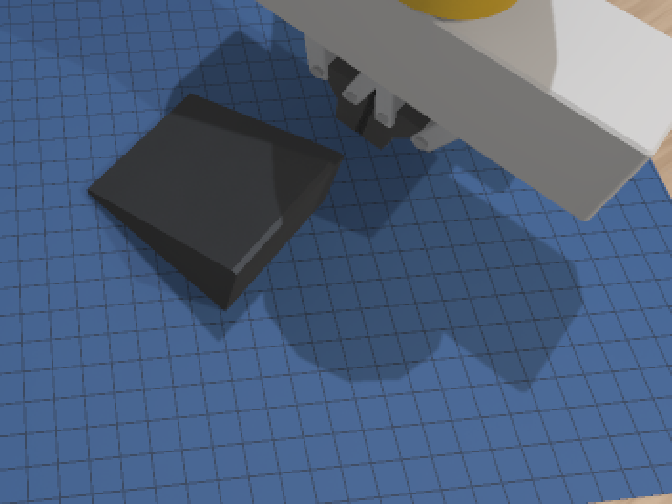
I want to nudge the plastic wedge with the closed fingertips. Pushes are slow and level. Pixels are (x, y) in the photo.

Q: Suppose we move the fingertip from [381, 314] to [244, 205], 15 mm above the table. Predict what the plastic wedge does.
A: It slides along with almost no turn.

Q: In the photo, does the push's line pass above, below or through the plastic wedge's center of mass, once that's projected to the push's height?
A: Through it

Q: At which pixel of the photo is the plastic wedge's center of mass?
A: [228, 197]
